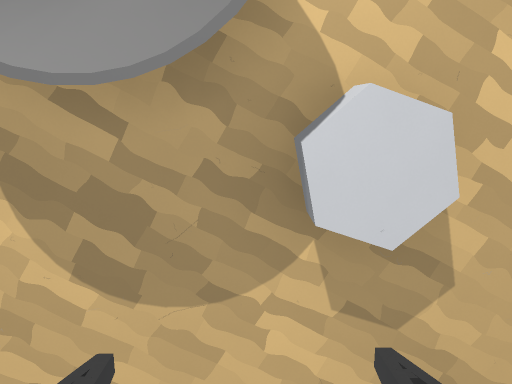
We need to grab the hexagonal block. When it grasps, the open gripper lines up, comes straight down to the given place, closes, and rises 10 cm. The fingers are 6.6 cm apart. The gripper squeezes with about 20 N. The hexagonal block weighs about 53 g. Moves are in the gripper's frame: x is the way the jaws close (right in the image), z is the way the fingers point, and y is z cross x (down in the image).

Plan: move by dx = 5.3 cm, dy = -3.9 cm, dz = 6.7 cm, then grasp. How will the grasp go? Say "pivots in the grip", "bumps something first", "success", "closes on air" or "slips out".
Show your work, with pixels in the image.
Open fingertips: (293, 167) and (456, 166)
Their height above the table: 1.1 cm
Way in: clear.
The fingers overlap it by 1.1 cm from their tips.
Width at the pads: 5.7 cm
Once gripped, the pads press on it about 10° from head-on.
Weight: about 53 g
Center of mass: (372, 166), 0.0 cm horizontally from the middle of where it's gripped
The pads can hold that.
Answer: success

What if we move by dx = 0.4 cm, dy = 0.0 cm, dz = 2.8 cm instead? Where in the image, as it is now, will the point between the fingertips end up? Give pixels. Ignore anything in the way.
(256, 305)
